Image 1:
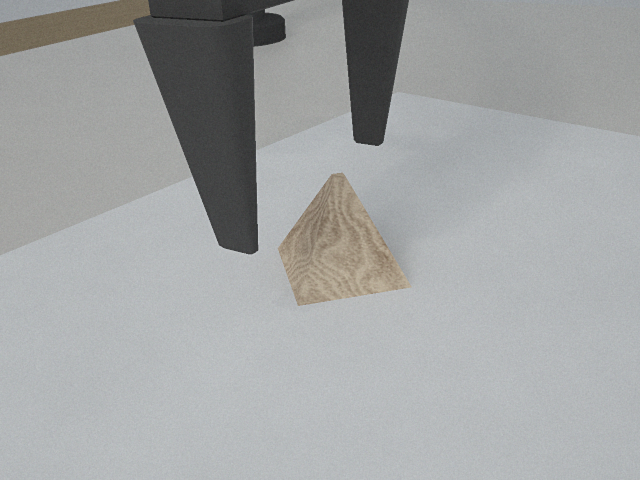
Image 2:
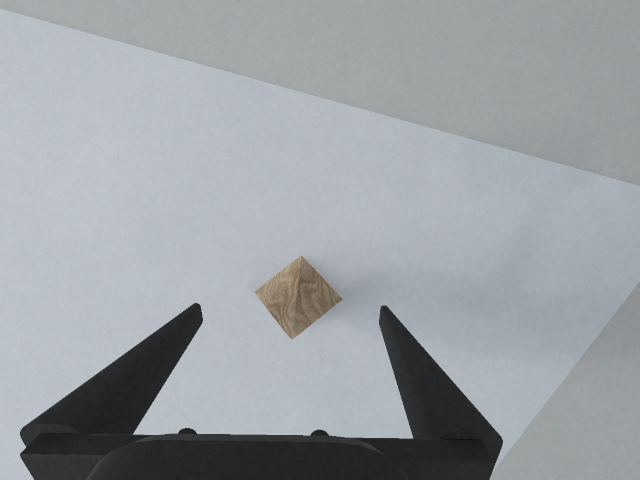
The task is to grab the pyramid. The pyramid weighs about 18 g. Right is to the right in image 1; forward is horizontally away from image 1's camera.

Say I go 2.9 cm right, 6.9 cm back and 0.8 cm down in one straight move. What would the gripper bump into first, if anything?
Nothing
